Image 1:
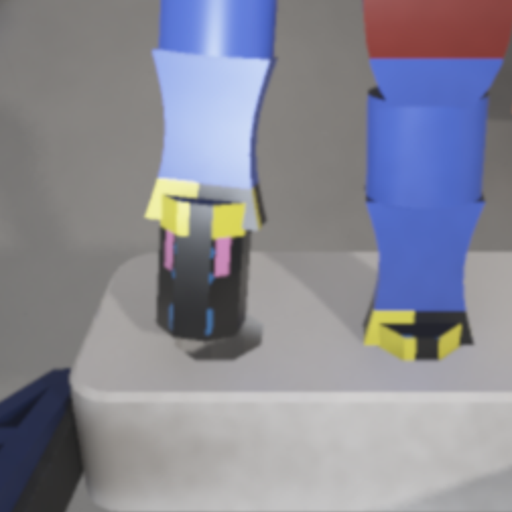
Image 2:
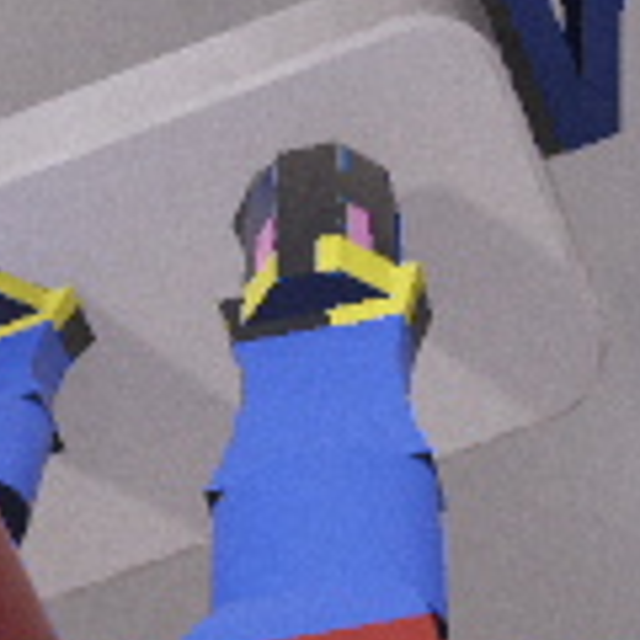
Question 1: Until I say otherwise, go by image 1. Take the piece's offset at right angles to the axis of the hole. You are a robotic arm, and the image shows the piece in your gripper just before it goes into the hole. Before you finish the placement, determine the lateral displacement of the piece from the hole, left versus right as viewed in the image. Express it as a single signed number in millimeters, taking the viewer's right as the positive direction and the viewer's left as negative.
-2 mm

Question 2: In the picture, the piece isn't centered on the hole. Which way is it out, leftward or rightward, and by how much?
Leftward, 2 mm

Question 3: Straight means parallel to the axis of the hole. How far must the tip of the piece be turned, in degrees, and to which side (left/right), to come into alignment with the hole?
7 degrees, right

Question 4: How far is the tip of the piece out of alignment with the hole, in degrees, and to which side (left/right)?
7 degrees, left

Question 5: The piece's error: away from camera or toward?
Toward the camera.

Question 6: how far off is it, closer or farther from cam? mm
closer, 2 mm

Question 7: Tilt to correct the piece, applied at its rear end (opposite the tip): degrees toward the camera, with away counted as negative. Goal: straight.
12°

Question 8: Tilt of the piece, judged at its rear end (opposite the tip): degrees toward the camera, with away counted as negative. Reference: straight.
-12°

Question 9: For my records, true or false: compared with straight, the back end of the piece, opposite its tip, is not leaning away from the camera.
False
